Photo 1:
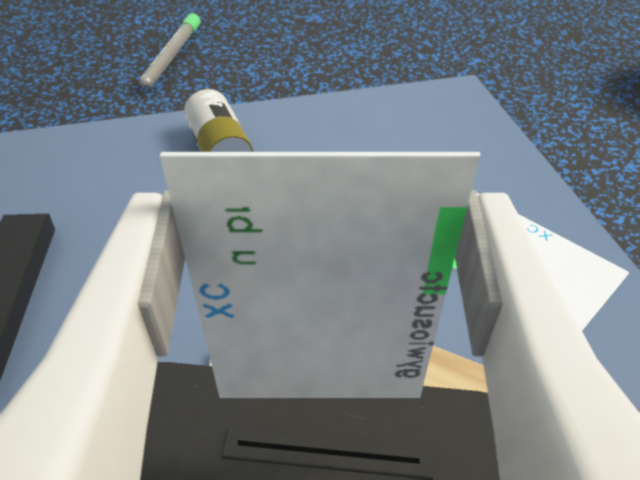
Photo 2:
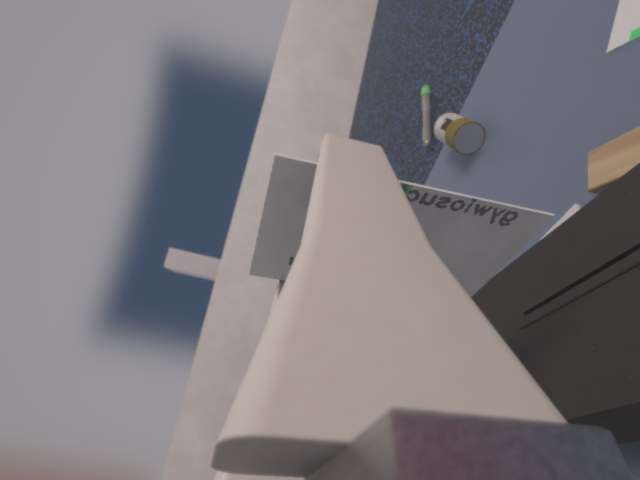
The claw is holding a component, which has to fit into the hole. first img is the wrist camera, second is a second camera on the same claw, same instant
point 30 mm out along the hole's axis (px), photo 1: (329,396)
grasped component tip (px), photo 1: (319,396)
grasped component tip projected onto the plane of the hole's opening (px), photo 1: (319,447)
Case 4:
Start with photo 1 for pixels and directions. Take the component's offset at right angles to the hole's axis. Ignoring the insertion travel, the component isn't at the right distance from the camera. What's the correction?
Bring it closer to the camera.
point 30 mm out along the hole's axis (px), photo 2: (500,264)
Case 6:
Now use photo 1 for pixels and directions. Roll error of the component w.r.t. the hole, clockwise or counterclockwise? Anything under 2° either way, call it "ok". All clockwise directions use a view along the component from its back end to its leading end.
counterclockwise
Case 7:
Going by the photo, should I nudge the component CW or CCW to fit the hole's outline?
Nudge it 6° CW.
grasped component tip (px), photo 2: (501,267)
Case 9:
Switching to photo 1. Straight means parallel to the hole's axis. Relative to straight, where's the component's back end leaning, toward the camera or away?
It's leaning toward the camera.
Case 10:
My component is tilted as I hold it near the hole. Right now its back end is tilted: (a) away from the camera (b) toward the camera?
b
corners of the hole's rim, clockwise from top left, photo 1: (239,440), (418,458), (418,463), (238,445)
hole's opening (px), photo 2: (575,283)
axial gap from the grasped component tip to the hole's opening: 27.8 mm
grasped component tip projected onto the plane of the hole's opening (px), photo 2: (569,285)
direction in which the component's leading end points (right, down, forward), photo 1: [0.00, 0.66, 0.75]
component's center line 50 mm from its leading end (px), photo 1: (319,283)
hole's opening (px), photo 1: (327,451)
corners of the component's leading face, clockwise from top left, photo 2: (462,303), (551,217), (552,219), (463,305)
